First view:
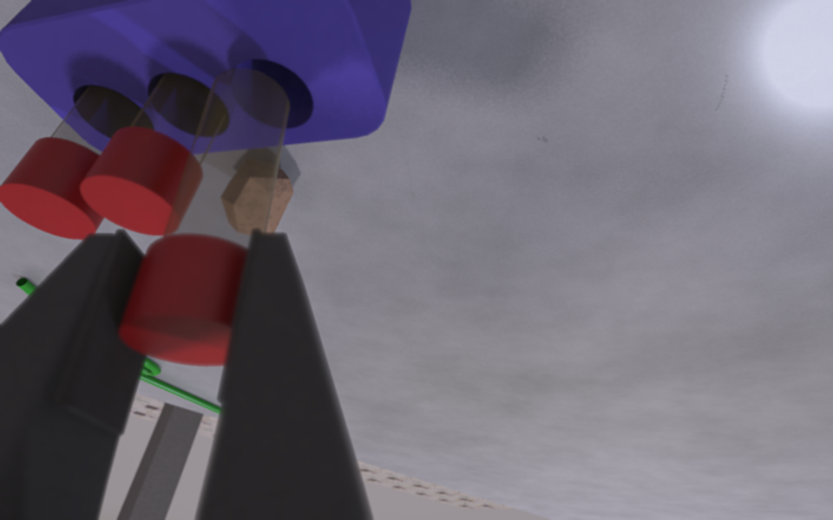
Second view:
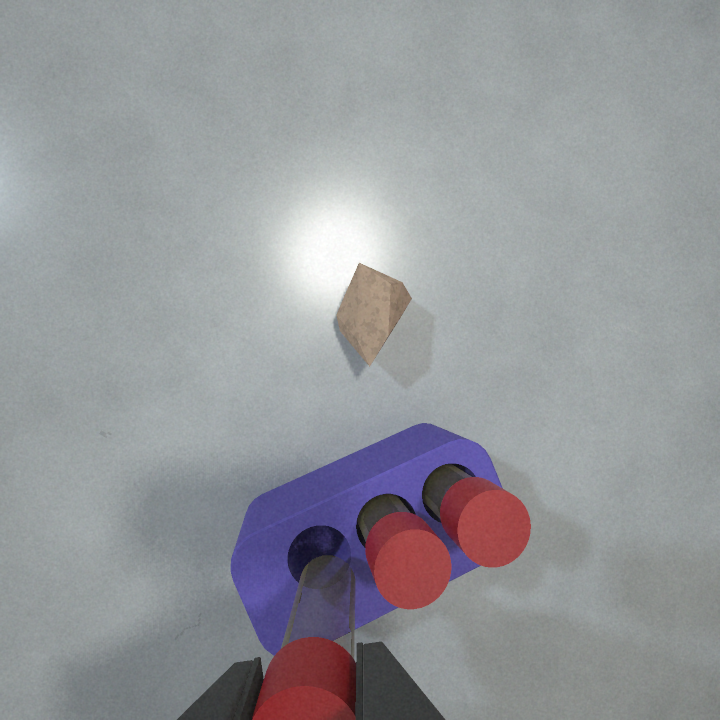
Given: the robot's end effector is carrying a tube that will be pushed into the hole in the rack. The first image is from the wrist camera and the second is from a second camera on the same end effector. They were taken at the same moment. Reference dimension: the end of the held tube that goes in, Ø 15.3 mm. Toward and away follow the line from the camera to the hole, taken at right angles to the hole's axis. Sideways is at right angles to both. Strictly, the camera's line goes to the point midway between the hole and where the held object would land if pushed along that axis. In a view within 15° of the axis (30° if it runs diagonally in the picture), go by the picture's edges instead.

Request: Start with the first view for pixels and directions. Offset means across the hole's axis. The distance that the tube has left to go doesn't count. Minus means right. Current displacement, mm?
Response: 3.5 mm

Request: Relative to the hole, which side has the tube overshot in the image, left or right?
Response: Left

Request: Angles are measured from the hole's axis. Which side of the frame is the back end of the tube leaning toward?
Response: Right

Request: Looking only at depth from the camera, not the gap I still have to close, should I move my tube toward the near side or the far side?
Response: Toward the far side.

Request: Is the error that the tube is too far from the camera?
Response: No
